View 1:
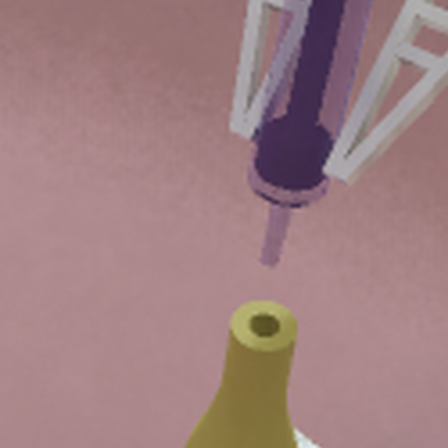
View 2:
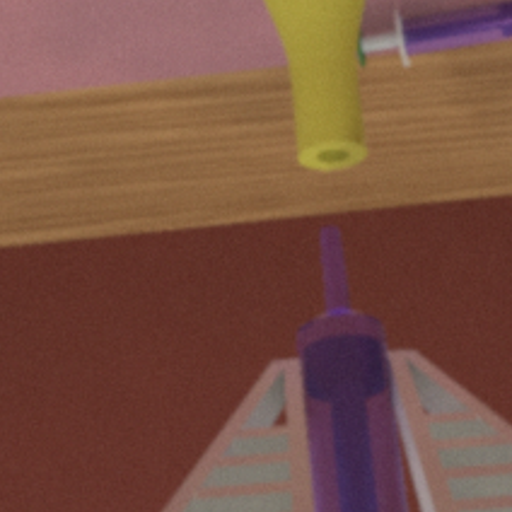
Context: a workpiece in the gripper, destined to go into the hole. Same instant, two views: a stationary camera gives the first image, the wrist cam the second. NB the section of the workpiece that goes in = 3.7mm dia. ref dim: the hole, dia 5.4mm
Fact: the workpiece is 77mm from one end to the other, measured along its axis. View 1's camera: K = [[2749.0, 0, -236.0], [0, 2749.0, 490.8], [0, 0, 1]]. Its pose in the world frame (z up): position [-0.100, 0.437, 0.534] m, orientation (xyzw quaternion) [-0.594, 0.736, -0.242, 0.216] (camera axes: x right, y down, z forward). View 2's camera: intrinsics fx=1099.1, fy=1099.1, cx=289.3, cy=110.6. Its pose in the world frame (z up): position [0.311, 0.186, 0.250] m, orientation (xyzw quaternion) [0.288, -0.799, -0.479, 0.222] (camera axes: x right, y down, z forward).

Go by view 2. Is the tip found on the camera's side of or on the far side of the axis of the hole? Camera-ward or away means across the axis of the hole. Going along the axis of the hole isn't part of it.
Camera's side

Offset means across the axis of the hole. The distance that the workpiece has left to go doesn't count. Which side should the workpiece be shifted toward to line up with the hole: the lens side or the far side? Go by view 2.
the far side

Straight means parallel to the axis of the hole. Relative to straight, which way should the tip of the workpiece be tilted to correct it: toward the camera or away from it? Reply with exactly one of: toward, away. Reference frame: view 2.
toward

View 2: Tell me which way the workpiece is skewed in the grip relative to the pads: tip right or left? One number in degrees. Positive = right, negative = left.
0

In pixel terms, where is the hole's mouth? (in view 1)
[264, 325]

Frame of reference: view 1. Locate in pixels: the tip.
[269, 260]

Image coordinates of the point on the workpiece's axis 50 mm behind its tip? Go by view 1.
[324, 16]

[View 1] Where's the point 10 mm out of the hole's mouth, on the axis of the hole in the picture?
[271, 286]

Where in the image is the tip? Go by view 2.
[330, 230]

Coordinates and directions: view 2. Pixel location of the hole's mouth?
[332, 155]

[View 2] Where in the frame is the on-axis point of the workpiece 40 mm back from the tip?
[356, 486]

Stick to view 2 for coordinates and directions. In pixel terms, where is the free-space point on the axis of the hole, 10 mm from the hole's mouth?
[338, 212]

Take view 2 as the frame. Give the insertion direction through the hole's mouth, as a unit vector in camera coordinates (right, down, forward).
[-0.08, -0.89, 0.44]

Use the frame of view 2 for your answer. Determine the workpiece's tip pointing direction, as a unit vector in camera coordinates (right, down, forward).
[-0.07, -0.83, 0.56]

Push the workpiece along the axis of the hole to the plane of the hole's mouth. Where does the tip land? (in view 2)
[322, 152]

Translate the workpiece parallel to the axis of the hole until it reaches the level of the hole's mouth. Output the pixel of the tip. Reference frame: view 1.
[260, 314]
